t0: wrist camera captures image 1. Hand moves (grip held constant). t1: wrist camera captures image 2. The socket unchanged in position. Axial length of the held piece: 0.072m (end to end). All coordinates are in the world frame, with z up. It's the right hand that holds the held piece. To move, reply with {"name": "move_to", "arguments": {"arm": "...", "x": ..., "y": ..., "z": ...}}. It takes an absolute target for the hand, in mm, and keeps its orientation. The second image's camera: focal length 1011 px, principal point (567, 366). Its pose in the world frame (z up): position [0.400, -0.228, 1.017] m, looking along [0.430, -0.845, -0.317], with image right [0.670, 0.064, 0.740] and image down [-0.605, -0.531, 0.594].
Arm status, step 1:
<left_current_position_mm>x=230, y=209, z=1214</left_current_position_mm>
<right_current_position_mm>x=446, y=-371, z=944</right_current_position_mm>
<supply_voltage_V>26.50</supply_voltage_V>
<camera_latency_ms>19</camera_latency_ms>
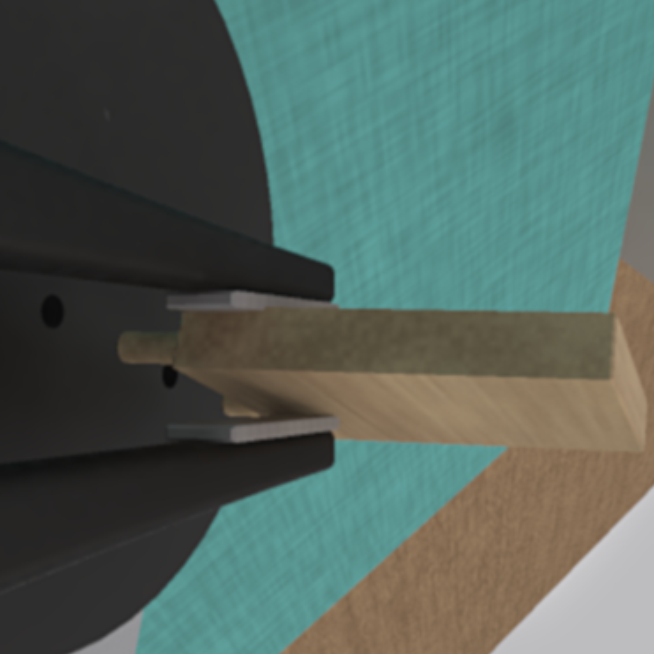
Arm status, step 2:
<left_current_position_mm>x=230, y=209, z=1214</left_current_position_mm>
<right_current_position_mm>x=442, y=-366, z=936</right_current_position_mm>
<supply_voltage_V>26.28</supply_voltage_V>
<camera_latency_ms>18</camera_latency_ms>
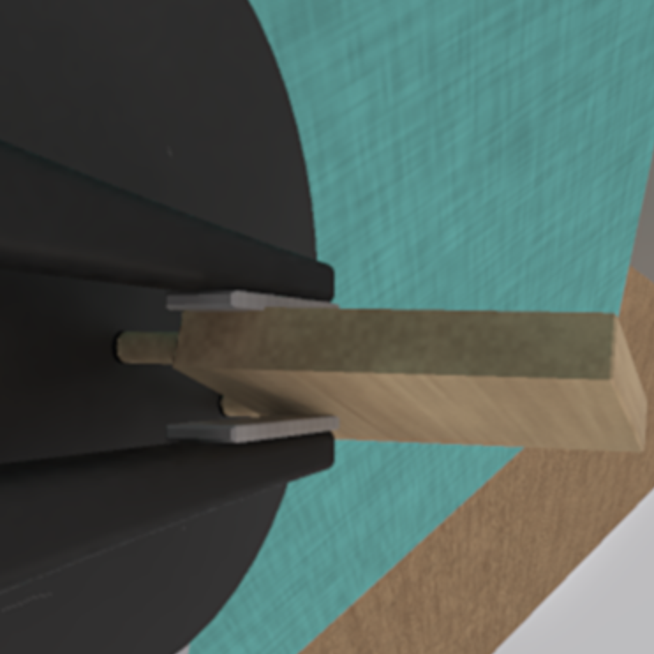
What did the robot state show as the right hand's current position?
x=442, y=-366, z=936

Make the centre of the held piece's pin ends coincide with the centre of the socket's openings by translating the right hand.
{"name": "move_to", "arguments": {"arm": "right", "x": 442, "y": -366, "z": 936}}
